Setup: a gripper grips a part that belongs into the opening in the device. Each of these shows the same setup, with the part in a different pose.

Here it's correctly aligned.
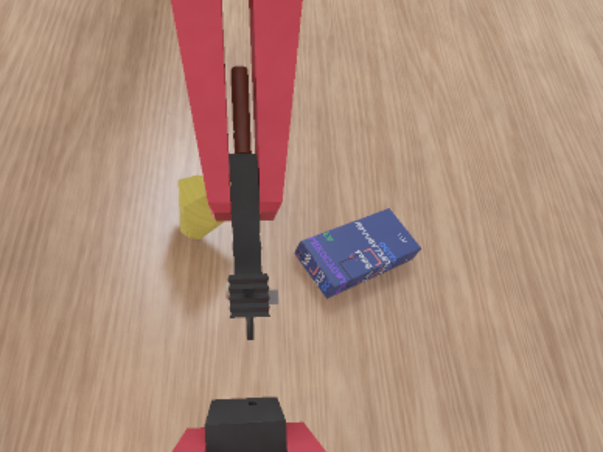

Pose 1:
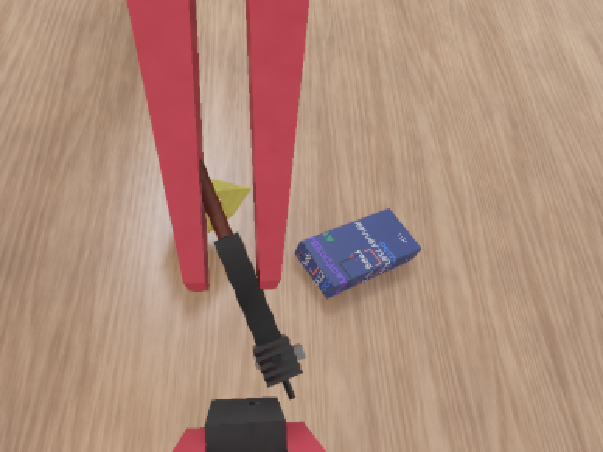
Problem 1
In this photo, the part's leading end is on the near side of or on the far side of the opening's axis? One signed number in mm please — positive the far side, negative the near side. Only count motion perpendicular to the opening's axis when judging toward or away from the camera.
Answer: 2.6
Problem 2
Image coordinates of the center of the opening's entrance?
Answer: x=253, y=403
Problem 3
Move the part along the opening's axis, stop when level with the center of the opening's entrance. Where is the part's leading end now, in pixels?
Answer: x=292, y=399

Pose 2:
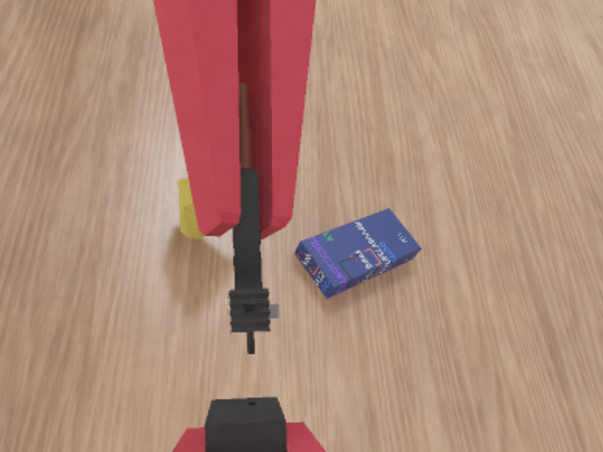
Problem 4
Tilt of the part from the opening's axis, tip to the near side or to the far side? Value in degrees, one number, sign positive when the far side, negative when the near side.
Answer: 0
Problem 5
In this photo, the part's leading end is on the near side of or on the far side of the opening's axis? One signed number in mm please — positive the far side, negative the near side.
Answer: -0.1
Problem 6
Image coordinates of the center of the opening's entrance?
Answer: x=253, y=403
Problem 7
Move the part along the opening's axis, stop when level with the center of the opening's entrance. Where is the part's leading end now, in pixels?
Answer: x=253, y=403

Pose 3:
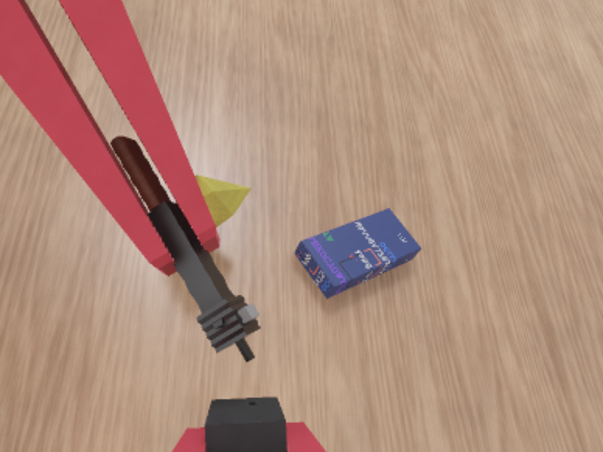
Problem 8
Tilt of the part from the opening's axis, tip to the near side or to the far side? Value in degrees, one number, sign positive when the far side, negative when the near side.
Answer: -6
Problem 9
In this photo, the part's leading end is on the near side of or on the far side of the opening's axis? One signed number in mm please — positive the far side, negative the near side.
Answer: 1.3
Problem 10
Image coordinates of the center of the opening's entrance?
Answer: x=253, y=403
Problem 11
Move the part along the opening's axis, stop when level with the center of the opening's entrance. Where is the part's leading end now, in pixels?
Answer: x=252, y=402

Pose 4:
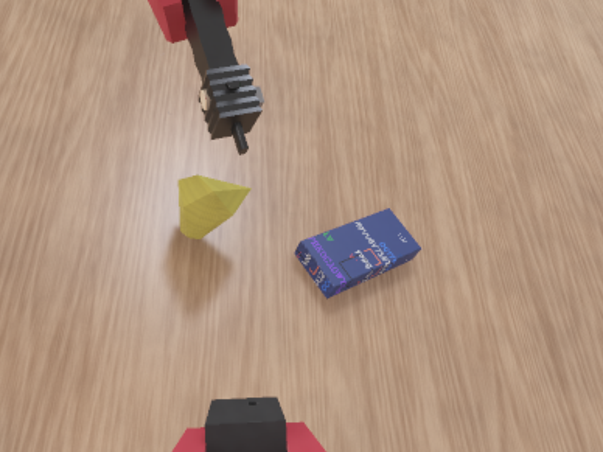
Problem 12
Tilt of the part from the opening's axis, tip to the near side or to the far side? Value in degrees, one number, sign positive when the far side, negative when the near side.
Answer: -2
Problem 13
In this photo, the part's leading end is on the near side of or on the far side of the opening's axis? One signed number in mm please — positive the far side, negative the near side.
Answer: -7.0
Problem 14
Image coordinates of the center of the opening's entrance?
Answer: x=253, y=403
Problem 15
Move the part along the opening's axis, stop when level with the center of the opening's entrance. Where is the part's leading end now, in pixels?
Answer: x=254, y=410

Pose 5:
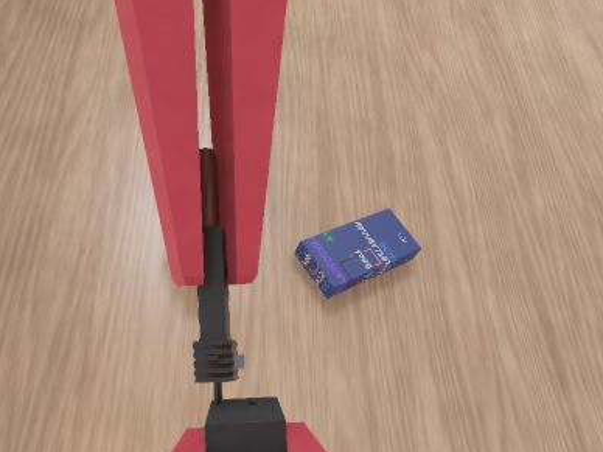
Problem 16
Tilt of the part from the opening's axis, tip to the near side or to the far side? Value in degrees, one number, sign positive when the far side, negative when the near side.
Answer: -6
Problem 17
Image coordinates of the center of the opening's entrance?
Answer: x=253, y=403
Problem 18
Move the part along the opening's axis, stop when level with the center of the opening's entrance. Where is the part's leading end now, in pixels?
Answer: x=218, y=404

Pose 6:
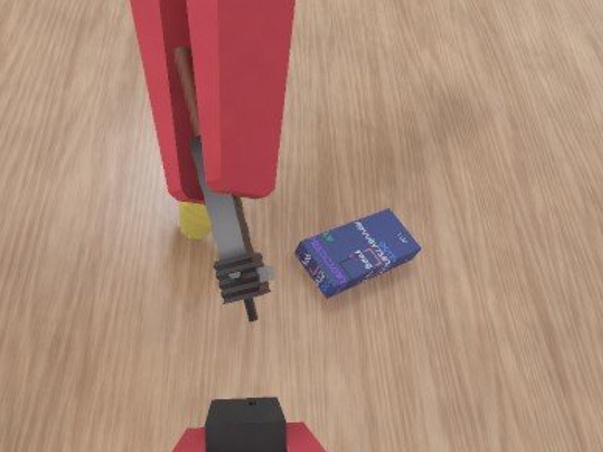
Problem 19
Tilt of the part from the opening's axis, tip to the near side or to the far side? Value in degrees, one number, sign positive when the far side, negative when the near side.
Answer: 2
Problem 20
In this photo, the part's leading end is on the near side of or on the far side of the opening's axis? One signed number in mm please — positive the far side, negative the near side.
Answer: -0.5
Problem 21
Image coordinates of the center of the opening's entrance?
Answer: x=253, y=403
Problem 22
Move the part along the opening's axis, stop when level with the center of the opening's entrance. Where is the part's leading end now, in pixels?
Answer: x=257, y=403
